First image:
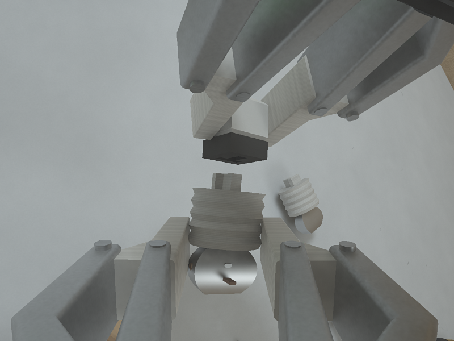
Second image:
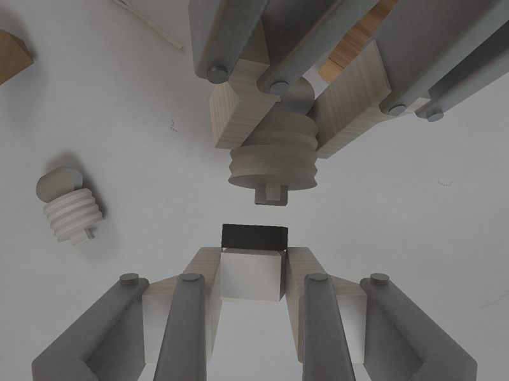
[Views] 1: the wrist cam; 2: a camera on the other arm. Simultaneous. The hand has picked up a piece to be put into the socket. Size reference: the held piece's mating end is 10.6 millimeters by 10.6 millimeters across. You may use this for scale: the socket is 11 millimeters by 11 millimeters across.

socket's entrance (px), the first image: (234, 158)
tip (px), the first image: (230, 174)
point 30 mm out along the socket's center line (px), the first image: (230, 234)
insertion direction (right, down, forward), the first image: [0.05, -0.99, 0.16]
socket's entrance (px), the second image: (257, 225)
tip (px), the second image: (271, 202)
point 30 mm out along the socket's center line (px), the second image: (261, 137)
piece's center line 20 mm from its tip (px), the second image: (274, 143)
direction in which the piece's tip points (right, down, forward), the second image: [-0.05, 0.98, -0.19]
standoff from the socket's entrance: 0.74 cm
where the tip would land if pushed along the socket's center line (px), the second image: (270, 226)
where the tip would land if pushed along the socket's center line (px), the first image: (231, 155)

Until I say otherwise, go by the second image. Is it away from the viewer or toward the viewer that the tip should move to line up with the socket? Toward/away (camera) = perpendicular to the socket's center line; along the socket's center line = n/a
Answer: away

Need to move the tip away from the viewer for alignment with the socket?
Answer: yes

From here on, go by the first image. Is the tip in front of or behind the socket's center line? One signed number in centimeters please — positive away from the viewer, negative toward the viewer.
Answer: -0.73

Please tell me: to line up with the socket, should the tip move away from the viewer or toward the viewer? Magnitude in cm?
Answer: 0.73 cm away
